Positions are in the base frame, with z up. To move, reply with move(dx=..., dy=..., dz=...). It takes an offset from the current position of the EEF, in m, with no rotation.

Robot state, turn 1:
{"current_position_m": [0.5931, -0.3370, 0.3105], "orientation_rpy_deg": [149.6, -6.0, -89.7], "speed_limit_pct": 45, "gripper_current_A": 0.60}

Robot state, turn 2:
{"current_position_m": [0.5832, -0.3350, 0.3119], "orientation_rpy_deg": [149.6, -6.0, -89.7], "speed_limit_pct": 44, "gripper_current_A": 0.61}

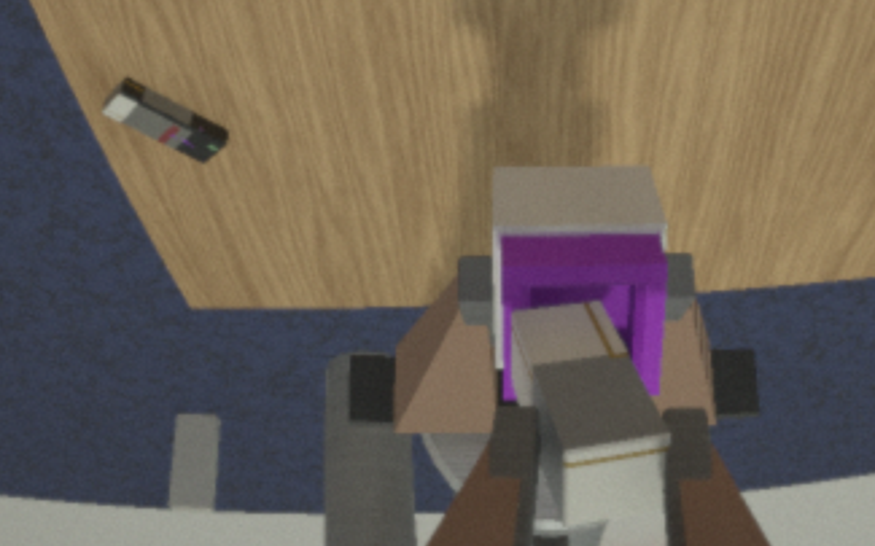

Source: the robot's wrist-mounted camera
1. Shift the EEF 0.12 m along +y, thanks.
move(dx=0.0000, dy=0.1200, dz=0.0000)
